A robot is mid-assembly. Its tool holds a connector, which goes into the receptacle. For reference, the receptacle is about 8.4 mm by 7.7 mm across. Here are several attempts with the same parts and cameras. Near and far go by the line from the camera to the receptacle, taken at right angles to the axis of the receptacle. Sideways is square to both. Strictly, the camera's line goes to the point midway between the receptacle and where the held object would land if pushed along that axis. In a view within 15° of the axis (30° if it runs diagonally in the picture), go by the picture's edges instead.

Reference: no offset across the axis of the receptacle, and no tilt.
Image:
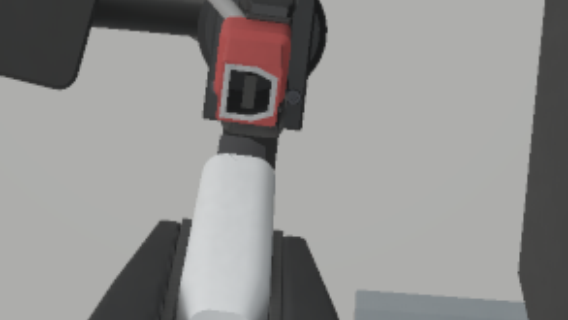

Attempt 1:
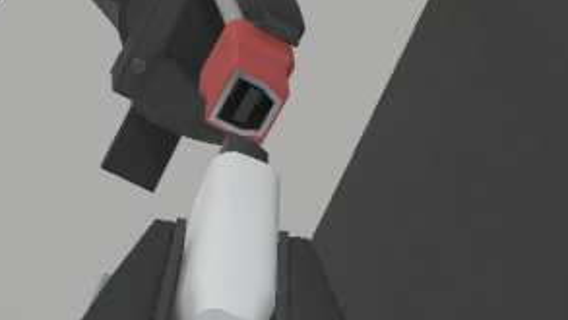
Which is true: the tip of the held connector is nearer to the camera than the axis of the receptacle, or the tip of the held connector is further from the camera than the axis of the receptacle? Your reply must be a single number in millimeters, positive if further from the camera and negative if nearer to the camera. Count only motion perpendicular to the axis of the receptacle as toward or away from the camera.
2
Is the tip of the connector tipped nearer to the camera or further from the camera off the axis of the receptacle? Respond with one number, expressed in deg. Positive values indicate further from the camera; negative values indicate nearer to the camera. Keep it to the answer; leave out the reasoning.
0
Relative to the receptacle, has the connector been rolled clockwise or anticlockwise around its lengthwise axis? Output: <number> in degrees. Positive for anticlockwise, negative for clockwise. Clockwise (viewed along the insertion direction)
5
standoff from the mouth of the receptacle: 17 mm

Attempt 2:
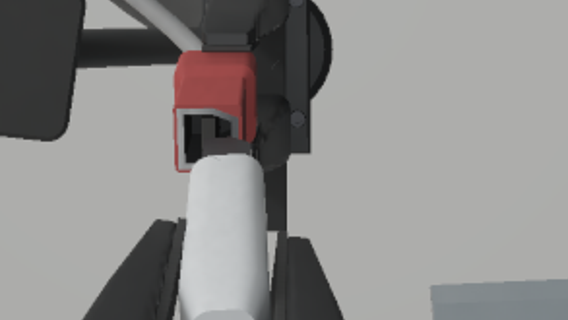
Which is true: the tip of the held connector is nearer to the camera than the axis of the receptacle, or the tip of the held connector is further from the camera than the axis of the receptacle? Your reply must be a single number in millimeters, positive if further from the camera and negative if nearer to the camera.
1
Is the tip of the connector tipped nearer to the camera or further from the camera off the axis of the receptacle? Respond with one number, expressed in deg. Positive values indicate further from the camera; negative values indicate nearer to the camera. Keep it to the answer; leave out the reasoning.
1
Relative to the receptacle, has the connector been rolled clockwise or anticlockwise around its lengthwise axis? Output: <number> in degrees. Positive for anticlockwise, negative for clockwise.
2
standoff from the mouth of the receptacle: 4 mm

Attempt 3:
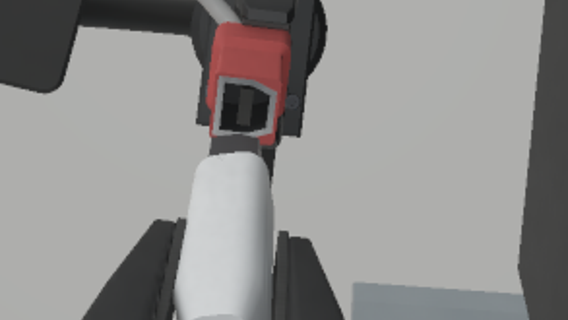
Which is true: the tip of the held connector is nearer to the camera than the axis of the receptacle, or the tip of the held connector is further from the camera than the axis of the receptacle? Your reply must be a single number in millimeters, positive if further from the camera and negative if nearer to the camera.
4
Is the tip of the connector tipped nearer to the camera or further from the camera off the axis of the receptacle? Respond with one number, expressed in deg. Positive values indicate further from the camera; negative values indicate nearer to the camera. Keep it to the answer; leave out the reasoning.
-1
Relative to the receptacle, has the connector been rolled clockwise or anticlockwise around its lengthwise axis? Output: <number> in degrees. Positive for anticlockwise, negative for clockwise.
15
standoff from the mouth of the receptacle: 11 mm

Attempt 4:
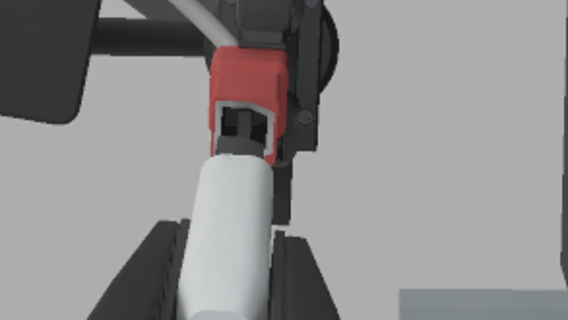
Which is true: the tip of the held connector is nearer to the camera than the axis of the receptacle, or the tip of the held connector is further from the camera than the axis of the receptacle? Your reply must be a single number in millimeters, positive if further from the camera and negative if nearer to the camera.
0
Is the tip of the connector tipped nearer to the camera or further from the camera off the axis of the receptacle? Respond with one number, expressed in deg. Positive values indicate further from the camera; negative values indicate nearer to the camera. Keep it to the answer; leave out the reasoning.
0
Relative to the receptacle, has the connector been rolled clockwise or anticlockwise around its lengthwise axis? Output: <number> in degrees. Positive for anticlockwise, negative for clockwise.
0
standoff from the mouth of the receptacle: 12 mm

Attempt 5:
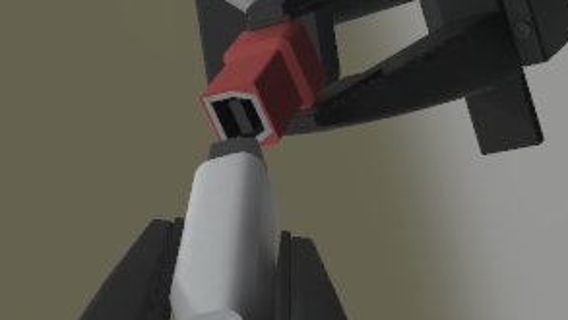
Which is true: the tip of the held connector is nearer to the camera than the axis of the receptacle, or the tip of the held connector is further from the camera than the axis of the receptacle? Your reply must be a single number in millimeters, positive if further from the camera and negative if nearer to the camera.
-4
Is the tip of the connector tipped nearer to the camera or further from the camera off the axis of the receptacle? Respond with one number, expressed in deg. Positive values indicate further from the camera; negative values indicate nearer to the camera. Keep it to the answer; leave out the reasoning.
17
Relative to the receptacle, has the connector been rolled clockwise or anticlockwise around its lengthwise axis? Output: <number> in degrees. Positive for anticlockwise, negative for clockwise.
-6
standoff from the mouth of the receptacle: 13 mm

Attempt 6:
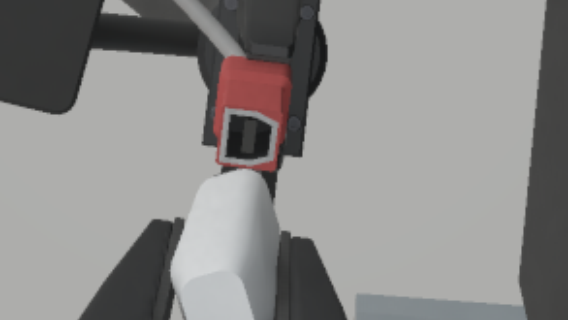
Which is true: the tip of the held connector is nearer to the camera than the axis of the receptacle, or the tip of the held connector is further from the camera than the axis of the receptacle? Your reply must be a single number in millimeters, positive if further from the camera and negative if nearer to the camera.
-2
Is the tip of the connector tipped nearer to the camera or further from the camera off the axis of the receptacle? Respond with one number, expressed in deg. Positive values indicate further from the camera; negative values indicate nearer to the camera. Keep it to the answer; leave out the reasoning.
11
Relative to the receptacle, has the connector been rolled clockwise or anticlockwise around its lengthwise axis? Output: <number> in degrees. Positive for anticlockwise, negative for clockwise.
24
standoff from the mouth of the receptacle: 25 mm

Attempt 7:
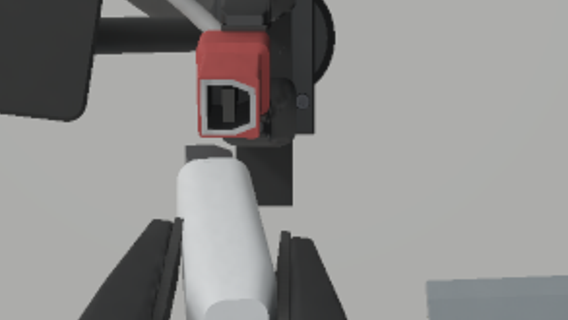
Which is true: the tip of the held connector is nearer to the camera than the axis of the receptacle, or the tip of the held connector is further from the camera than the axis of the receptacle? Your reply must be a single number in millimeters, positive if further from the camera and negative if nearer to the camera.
0
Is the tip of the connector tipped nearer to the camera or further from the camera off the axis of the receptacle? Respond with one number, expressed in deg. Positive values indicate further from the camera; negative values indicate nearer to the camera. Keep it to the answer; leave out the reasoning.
4
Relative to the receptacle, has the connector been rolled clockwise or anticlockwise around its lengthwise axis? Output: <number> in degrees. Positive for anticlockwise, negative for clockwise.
0
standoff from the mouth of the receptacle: 25 mm
